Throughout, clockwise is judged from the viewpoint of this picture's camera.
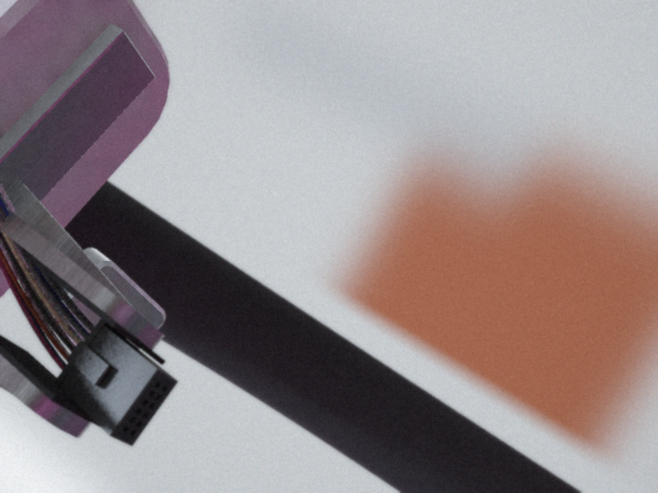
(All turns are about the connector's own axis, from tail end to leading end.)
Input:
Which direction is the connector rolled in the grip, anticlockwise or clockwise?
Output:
Anticlockwise
